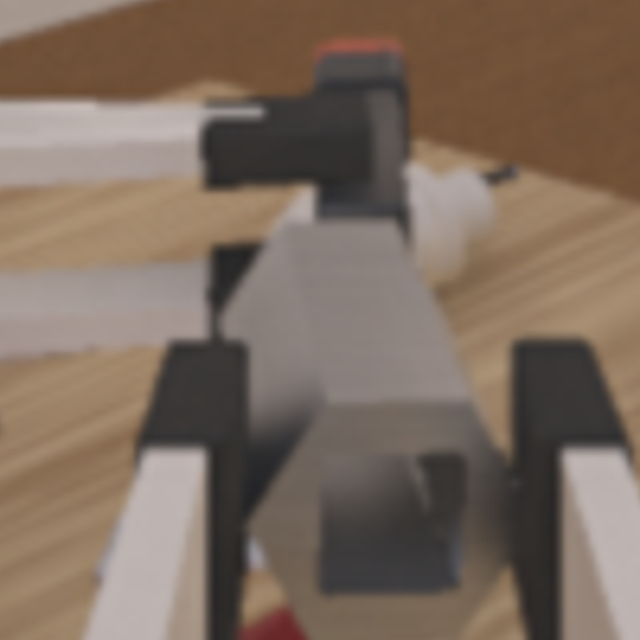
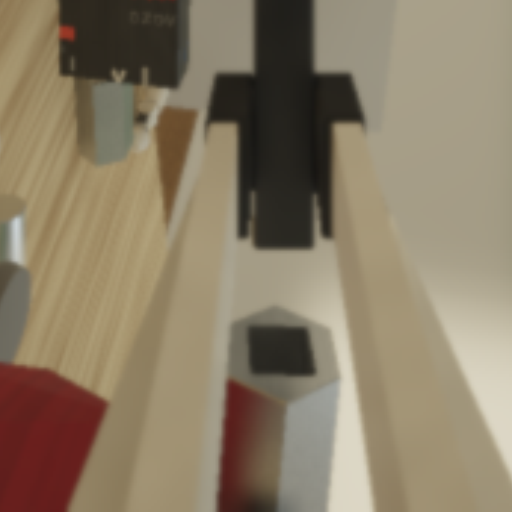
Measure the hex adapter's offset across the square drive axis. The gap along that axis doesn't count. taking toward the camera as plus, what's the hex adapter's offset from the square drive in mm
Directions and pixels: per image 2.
+3.7 mm
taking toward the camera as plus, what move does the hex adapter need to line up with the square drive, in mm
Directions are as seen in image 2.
-3.7 mm
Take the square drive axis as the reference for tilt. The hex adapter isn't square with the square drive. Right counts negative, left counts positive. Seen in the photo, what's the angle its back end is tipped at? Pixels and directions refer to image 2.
5°
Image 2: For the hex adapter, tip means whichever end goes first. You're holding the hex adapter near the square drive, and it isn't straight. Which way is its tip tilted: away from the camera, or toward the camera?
toward
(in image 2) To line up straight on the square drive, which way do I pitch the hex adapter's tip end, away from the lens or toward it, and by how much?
Away from the lens, 7°
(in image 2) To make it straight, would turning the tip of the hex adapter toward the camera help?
No
